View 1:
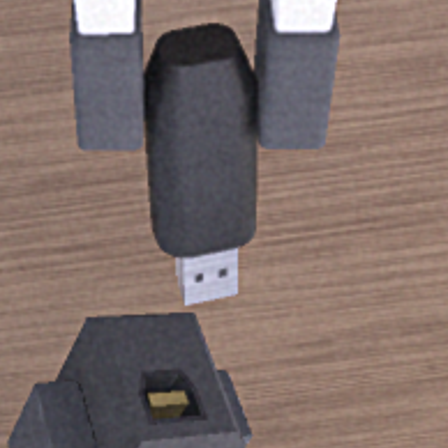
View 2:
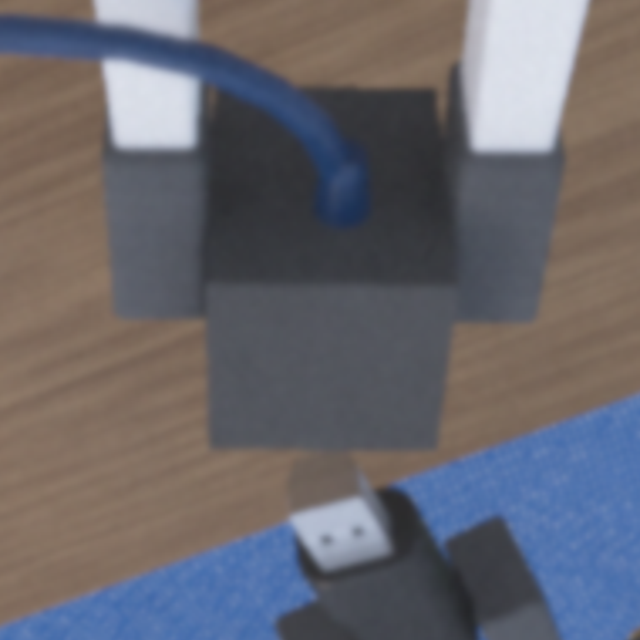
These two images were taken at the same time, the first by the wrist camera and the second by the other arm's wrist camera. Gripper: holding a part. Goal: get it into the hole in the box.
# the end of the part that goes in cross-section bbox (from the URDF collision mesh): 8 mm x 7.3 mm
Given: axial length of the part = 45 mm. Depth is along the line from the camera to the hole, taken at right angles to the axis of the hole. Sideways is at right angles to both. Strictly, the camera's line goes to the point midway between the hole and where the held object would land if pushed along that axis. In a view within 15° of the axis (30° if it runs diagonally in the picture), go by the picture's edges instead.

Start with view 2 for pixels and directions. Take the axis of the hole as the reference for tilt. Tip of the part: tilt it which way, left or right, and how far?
20.0° to the right

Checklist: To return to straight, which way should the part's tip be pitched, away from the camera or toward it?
The tip should be pitched 9.3° away from the camera.

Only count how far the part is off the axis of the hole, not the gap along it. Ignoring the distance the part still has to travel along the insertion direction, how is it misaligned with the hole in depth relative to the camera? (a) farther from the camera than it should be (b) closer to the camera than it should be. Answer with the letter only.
a
